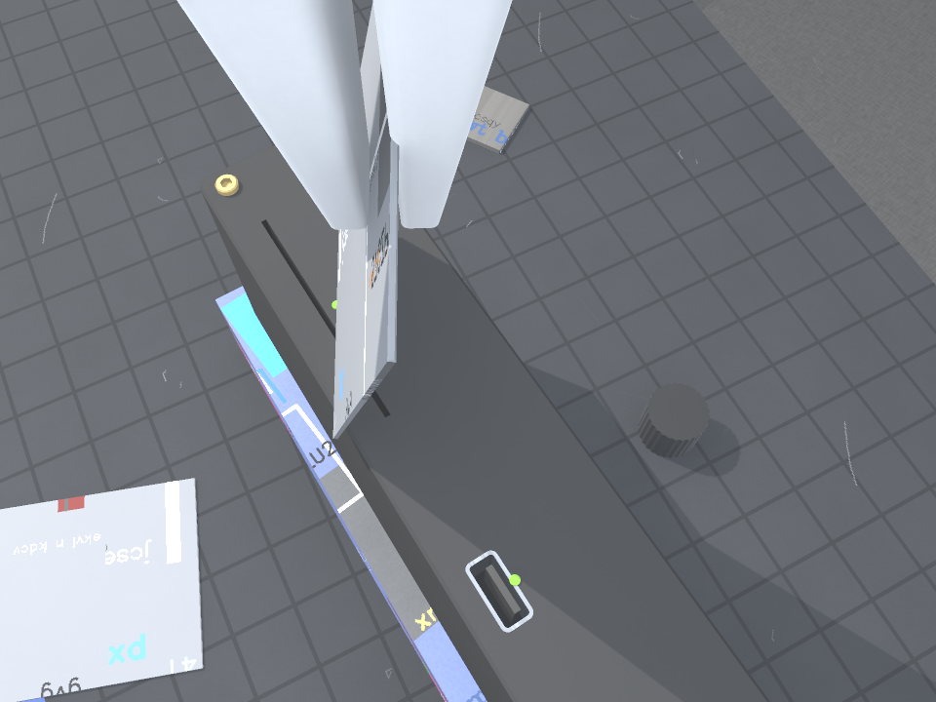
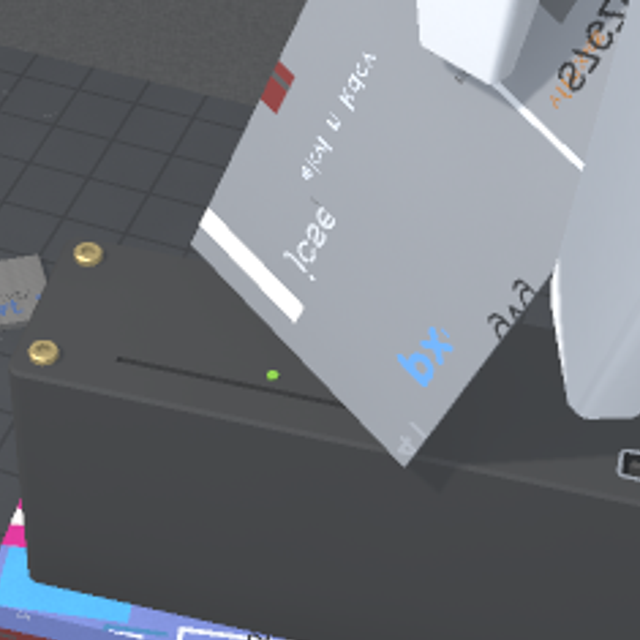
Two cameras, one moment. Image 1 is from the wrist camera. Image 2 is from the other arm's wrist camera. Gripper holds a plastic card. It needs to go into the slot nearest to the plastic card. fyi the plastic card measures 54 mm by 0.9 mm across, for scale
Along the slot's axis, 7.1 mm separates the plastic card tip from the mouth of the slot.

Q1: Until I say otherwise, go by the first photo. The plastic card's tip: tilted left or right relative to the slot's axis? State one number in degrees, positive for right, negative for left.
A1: -7
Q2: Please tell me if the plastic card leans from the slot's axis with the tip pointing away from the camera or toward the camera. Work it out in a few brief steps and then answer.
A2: Tip at (338,304)
50 mm back along its center line: (362,221)
If it were straight, that would be at (297,141)
The difference has a component of 82.6 px toward the camera
At about 5.55 px/mm, that's 82.6 / 5.55 = 14.9 mm
Its top leans asin(14.9 / 50) = 17° that way, so its tip points away from the camera
Answer: Away
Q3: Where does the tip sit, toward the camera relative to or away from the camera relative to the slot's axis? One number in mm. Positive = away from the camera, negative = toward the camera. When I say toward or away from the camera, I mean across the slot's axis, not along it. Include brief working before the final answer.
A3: The first photo: tip at (338,304), slot at (322,313)
The second photo: tip at (296,353), slot at (268,390)
Let g be the gap along the axis, d the offset away from the first photo's camera, and s the offset to the right in the first photo
s ≈ 3.7 mm
In the first photo it looks 0.9 mm out along the axis: 0.49 g + 0.87 d - 0.02 s = 0.9
In the second photo it looks 6.5 mm out along the axis: 0.7 g + 0.3 d + 0.65 s = 6.5
Solving: g = 7.1 mm, d = -2.9 mm
Answer: -2.9
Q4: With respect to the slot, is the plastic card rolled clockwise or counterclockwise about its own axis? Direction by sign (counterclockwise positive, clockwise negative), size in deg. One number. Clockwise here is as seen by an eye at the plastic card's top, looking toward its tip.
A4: -31
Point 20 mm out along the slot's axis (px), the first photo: (307,262)
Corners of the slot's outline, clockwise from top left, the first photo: (263,225), (268,223), (387,410), (382,413)
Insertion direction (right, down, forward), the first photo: [-0.01, 0.44, 0.90]
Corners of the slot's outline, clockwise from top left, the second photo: (123,357), (418,418), (417,423), (121,362)
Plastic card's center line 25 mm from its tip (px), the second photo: (359,248)
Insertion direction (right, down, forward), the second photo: [-0.02, 0.57, 0.82]
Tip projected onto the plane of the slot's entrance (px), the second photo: (293,383)
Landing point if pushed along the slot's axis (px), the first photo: (343,320)
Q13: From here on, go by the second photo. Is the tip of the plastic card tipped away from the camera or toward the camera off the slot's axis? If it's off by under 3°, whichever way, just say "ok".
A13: ok
